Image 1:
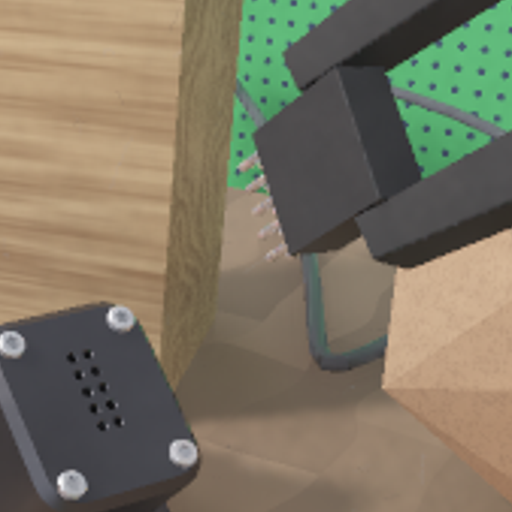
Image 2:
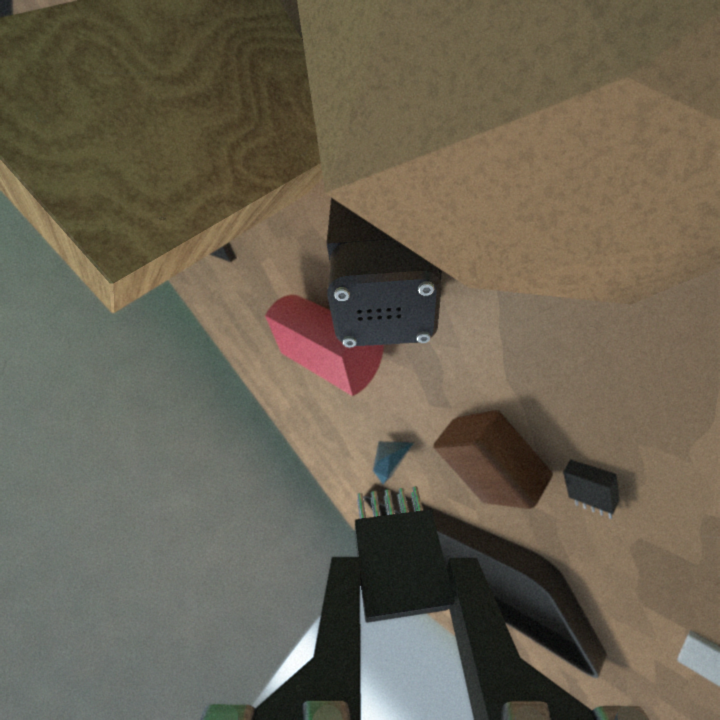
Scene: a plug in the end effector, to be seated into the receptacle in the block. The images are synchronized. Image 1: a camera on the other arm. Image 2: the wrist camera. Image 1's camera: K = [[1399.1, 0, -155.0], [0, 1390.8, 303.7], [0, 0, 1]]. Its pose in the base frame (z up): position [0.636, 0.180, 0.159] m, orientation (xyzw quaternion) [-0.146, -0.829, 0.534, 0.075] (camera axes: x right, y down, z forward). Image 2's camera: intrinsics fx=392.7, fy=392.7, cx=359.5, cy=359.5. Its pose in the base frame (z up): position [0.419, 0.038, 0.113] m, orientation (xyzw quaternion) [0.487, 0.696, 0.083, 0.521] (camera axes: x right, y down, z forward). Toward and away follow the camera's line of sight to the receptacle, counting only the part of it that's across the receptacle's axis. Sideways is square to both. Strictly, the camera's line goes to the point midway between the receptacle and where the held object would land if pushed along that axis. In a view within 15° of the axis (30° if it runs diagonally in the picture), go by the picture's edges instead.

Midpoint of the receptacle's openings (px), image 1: [95, 389]
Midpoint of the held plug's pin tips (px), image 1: [266, 211]
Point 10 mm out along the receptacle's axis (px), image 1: [117, 367]
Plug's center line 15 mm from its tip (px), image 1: [329, 167]
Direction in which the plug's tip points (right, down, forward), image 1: [-0.29, 0.33, 0.90]
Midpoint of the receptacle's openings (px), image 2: [379, 314]
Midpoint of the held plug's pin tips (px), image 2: [387, 493]
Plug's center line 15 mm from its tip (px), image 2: [398, 556]
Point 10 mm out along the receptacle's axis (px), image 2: [380, 334]
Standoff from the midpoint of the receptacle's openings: 64.5 mm
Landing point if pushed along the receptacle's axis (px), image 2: [379, 316]
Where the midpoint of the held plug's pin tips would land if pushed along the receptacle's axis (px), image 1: [90, 391]
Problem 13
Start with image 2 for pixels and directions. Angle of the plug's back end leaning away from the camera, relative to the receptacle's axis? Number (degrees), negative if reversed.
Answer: -1
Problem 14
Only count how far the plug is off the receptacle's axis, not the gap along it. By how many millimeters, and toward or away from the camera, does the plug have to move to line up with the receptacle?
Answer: 1.0 mm toward the camera.
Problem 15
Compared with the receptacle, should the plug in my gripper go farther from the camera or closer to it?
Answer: It should go closer to the camera.
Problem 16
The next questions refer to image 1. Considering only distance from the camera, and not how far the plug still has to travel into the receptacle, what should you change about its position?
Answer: Move it farther from the camera
